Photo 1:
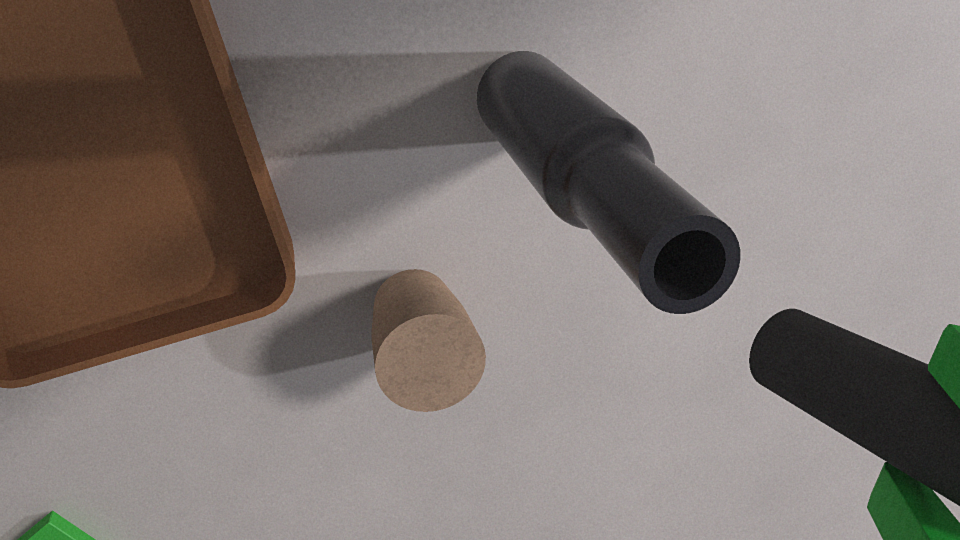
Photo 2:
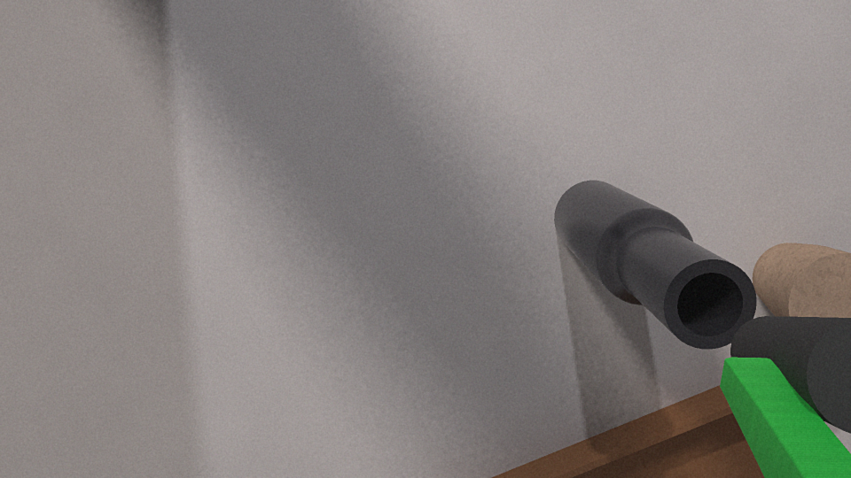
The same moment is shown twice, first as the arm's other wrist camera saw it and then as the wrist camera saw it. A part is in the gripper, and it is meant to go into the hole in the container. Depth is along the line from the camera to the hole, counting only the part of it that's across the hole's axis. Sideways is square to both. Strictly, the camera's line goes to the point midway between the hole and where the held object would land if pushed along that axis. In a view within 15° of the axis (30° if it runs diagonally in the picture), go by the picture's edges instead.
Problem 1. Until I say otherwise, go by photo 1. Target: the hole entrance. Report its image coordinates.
(689, 265)
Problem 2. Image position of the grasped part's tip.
(781, 348)
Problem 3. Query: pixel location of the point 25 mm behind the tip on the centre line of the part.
(930, 424)
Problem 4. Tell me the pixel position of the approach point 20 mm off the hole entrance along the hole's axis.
(742, 317)
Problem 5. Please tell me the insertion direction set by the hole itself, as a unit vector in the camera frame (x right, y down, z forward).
[-0.20, -0.41, 0.89]
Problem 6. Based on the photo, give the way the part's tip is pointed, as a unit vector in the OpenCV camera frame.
[-0.45, -0.30, 0.84]
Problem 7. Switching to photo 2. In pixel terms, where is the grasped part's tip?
(768, 352)
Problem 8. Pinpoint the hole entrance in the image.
(710, 304)
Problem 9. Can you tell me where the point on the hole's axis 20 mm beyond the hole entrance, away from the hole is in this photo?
(747, 332)
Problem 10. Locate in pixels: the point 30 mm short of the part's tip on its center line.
(834, 368)
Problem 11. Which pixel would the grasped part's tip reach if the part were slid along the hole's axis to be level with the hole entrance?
(704, 304)
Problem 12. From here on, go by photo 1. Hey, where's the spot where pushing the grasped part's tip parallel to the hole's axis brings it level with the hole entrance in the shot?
(691, 259)
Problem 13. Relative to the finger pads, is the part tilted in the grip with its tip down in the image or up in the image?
down
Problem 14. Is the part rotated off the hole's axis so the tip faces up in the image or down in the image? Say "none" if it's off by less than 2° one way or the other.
down
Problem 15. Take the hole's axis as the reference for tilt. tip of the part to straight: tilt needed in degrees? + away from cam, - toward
+7°
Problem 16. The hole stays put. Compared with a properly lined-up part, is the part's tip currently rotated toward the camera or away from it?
The tip is rotated 7° toward the camera.
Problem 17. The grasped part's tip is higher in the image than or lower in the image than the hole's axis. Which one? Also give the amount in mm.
higher, 1 mm
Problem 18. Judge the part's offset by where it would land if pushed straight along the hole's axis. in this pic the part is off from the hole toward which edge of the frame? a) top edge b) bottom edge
a
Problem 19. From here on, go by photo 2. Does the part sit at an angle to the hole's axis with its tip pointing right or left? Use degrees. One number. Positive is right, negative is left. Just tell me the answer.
7
